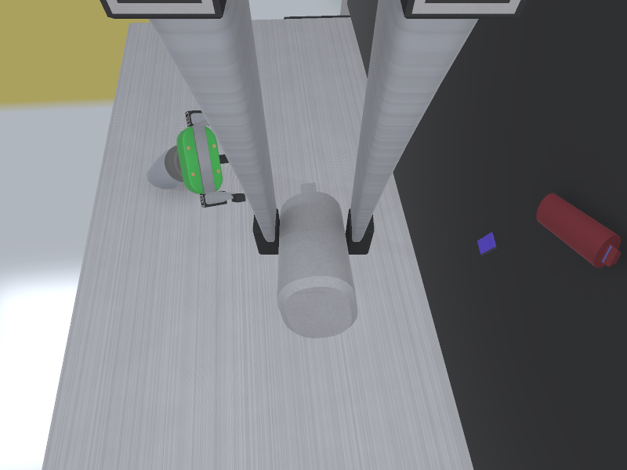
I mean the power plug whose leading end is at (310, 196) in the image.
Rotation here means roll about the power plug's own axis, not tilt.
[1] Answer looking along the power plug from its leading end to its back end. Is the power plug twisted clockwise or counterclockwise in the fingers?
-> Clockwise
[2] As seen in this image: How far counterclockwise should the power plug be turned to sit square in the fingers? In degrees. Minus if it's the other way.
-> -9
